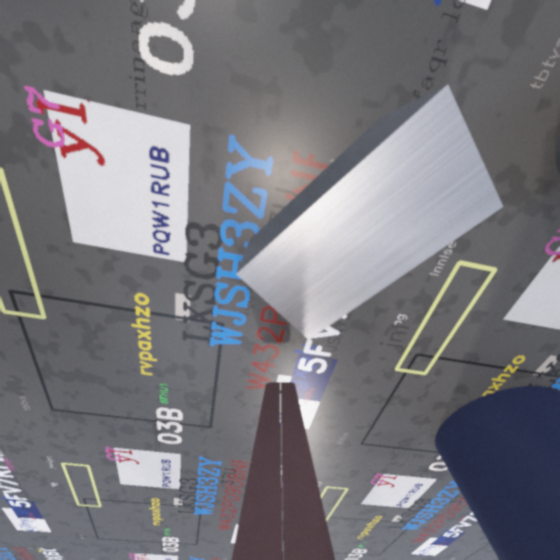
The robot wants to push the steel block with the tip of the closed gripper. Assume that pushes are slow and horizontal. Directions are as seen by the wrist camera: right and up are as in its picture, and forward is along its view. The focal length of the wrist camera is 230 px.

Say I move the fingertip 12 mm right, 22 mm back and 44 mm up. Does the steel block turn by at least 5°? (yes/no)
no

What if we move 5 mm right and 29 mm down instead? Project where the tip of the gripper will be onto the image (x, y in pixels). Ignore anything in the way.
[290, 449]

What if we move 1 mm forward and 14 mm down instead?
[280, 414]
